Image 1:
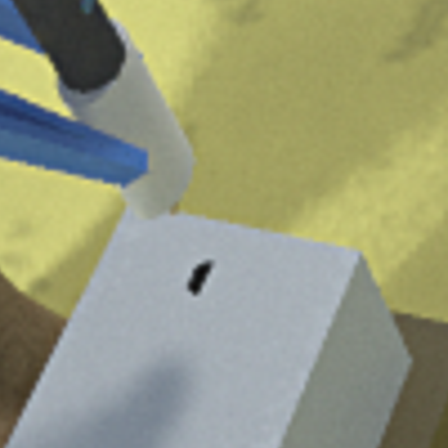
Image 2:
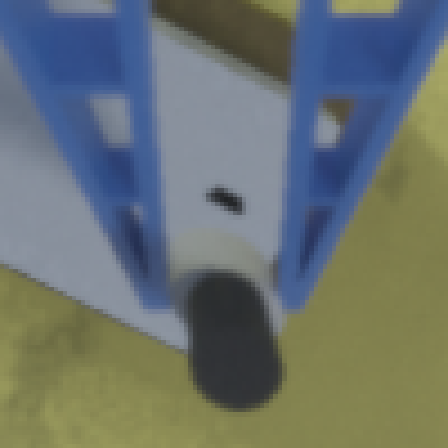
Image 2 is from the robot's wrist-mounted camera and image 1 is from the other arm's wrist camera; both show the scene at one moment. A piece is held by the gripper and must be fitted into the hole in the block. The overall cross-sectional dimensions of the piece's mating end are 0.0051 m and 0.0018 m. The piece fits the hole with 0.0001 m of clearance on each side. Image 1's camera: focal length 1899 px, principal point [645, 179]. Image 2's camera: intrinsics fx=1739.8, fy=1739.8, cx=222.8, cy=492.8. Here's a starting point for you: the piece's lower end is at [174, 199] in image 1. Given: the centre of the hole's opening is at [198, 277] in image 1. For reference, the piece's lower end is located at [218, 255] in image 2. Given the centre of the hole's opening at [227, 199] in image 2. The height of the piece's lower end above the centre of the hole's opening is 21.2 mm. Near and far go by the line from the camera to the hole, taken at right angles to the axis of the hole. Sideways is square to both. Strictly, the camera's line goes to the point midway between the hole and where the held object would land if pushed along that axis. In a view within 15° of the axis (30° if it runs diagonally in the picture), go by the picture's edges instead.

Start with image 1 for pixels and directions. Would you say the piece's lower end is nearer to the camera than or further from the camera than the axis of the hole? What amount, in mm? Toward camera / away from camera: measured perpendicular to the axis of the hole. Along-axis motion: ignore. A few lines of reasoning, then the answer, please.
Tip at [174, 199], hole at [198, 277]
Gap along the axis ≈ 21.2 mm
Pushed straight in, it lands at [224, 283]
Its miss has a component of 18.2 px nearer to the camera
Scale that way ≈ 6.14 px/mm
Offset = 18.2 / 6.14 = 3.0 mm
Final answer: Nearer, 3.0 mm
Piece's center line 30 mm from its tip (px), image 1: [89, 56]
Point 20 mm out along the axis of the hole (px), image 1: [150, 198]
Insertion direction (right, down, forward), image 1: [0.11, 0.54, 0.84]
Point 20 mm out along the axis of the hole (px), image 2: [233, 225]
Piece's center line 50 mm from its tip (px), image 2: [234, 357]
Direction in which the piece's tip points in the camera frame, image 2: [-0.03, -0.31, 0.95]
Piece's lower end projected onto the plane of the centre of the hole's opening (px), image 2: [213, 225]

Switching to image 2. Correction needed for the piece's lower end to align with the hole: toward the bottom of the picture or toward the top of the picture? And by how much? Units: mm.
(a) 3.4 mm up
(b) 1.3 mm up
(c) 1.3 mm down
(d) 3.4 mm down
a

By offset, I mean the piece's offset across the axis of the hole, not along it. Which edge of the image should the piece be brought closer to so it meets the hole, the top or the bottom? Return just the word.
top
